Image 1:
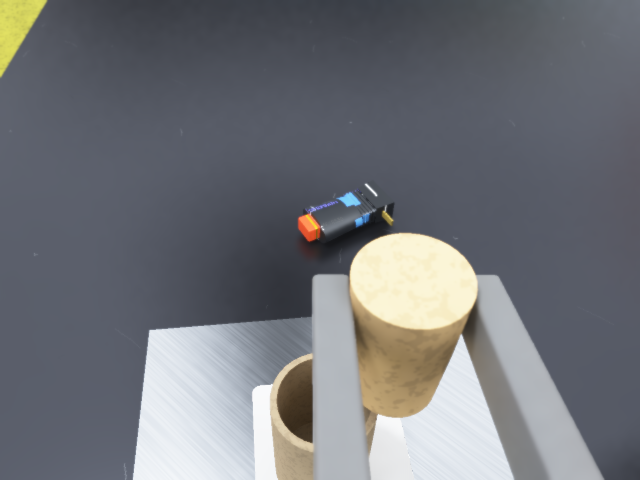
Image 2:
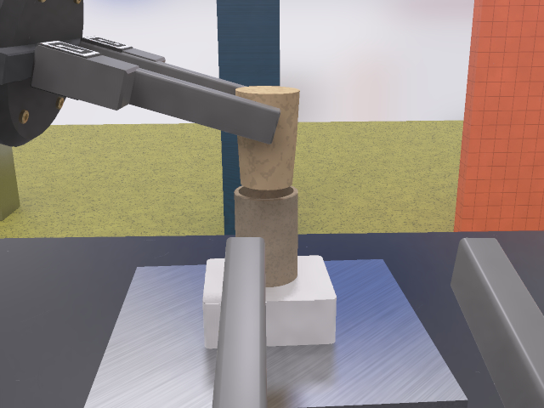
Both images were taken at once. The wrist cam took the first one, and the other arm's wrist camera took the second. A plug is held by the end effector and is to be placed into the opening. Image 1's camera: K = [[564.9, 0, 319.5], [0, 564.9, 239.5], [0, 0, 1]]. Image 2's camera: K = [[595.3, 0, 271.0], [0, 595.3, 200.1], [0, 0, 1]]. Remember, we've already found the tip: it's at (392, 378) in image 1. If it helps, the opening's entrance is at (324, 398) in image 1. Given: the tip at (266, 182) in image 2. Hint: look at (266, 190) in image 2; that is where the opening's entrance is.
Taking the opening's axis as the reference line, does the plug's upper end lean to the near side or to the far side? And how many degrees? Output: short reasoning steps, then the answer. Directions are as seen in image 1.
Tip at (392, 378)
30 mm back along its center line: (408, 298)
If it were straight, that would be at (409, 301)
The difference has a component of 2.5 px to the far side
At about 3.91 px/mm, that's 2.5 / 3.91 = 0.6 mm
Its upper end leans asin(0.6 / 30) = 1° that way, so its tip points to the near side
Final answer: Far side, 1 deg
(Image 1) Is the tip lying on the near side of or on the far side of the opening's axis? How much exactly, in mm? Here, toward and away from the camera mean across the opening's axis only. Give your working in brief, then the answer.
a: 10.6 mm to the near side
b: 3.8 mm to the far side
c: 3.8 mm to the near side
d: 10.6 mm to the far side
Image 1: tip at (392, 378), opening at (324, 398)
Image 2: tip at (266, 182), opening at (266, 190)
Let g be the gap along the axis, d the offset away from image 1's camera, and s the offset to the right in image 1
s ≈ 15.7 mm
In image 1 it looks 5.6 mm out along the axis: 0.47 g + 0.88 d - 0.1 s = 5.6
In image 2 it looks 3.1 mm out along the axis: 0.96 g - 0.07 d - 0.28 s = 3.1
Solving: g = 8.1 mm, d = 3.8 mm
Final answer: b
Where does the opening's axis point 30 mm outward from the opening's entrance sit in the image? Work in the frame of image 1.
(327, 328)
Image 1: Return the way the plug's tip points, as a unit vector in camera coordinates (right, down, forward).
[-0.02, 0.71, 0.71]
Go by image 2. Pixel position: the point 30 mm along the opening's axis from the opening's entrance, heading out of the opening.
(265, 120)
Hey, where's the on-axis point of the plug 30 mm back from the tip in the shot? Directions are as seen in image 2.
(267, 107)
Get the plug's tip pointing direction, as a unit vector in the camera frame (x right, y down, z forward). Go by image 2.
[-0.01, 0.95, 0.30]
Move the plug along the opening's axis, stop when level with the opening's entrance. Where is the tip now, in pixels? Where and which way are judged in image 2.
(266, 202)
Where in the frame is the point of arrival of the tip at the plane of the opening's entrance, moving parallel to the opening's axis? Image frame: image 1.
(388, 394)
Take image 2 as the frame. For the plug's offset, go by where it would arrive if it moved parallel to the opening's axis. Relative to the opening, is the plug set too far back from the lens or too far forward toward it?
Too far forward toward the lens, 16.2 mm.
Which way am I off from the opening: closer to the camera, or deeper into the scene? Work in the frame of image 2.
Closer to the camera.
